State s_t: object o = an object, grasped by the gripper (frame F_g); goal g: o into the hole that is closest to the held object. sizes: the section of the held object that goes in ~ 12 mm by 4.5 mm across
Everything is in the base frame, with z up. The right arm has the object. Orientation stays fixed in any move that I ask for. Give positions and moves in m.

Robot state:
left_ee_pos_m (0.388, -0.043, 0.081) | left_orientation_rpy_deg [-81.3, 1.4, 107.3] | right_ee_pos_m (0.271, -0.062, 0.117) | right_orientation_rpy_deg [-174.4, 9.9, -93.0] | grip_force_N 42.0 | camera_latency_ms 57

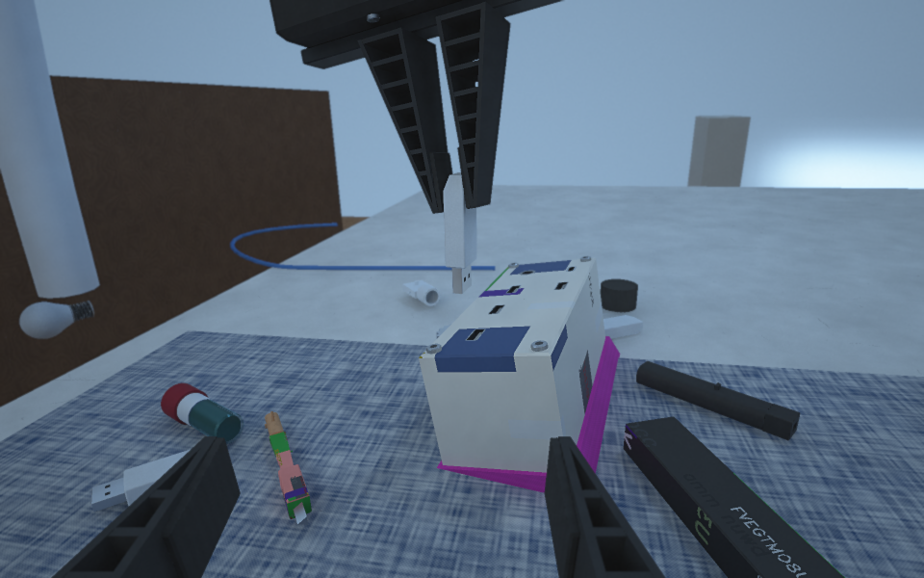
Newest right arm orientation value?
[-174.4, 9.9, -93.0]
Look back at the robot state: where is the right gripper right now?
(0.271, -0.062, 0.117)
